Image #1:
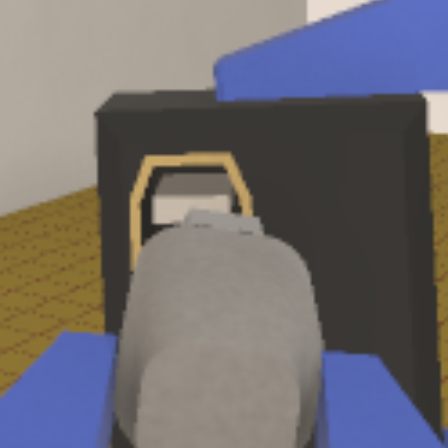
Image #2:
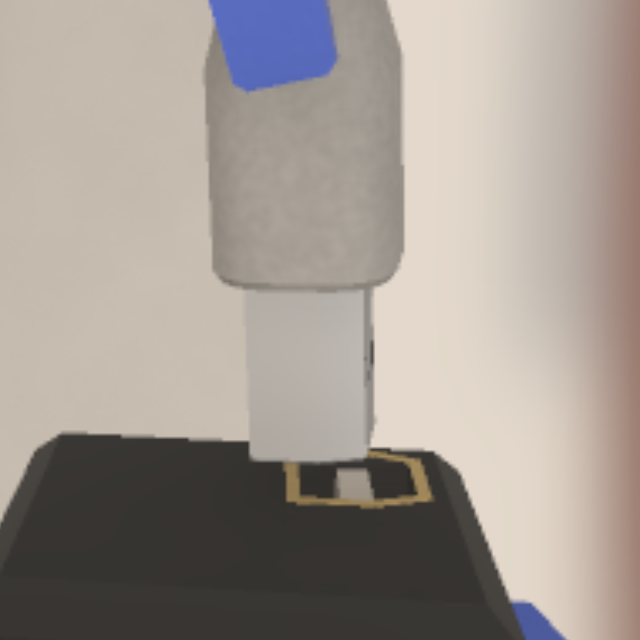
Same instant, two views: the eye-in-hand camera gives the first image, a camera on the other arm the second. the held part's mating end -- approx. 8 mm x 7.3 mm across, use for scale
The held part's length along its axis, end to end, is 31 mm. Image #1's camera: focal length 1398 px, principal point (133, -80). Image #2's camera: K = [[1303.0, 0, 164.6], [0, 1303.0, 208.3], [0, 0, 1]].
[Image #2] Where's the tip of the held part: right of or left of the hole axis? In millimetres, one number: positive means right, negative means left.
-2.8
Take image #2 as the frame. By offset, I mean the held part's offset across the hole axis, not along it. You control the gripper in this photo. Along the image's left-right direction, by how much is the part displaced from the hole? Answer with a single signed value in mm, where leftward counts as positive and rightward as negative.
+2.8 mm
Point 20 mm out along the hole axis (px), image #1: (172, 269)
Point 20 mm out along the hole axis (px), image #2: (371, 188)
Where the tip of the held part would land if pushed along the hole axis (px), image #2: (313, 487)
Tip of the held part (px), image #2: (315, 441)
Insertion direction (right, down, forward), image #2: [-0.03, 0.98, 0.18]
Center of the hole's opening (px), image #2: (355, 476)
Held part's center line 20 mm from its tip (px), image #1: (218, 345)
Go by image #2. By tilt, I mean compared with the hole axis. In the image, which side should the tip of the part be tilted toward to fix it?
Left
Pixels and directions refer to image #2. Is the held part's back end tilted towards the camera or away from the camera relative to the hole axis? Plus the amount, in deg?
2° towards
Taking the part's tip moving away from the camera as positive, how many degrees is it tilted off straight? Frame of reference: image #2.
2°
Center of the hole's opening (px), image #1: (190, 211)
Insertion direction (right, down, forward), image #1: [0.10, 0.01, 0.99]
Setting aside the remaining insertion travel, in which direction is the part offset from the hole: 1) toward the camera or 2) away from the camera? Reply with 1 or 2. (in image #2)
1
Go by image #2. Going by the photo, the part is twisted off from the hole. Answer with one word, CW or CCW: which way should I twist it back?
CCW
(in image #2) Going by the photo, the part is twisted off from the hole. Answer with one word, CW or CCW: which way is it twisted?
CW
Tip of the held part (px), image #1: (218, 255)
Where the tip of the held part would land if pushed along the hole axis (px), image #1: (220, 246)
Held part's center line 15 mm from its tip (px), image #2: (309, 221)
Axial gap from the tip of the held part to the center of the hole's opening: 3.2 mm
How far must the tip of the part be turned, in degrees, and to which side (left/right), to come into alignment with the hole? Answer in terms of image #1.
2 degrees, right
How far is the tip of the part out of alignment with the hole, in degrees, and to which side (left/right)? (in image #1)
2 degrees, left
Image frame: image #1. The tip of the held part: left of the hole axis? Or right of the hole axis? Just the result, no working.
Right
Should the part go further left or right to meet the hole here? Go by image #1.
left
